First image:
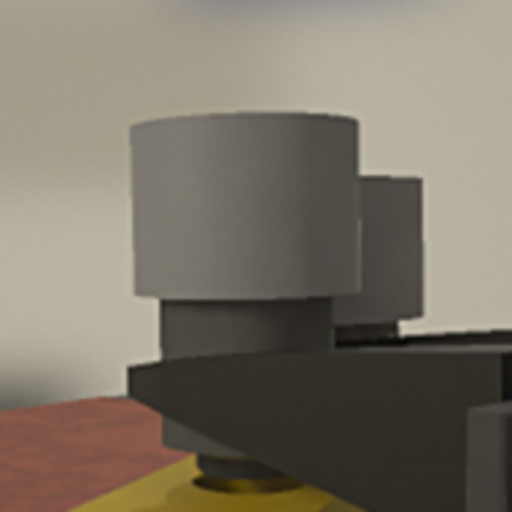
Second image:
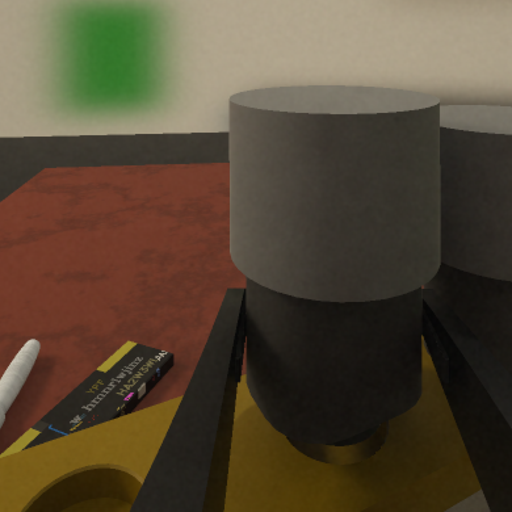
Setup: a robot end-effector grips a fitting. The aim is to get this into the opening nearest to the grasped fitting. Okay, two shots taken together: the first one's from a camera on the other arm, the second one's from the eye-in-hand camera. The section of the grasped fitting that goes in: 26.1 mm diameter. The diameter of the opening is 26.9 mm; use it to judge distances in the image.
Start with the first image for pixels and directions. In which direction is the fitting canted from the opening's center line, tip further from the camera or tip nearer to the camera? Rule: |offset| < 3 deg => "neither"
neither
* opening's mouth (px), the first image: (250, 480)
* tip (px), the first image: (250, 467)
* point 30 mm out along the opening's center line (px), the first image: (248, 353)
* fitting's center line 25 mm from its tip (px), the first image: (248, 362)
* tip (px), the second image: (333, 406)
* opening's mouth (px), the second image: (333, 417)
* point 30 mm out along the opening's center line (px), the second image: (333, 301)
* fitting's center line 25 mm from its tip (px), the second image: (333, 309)
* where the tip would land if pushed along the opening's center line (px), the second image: (333, 417)
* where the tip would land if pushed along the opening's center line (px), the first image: (250, 480)
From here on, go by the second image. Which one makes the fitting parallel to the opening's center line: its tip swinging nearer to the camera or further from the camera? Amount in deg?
0 deg
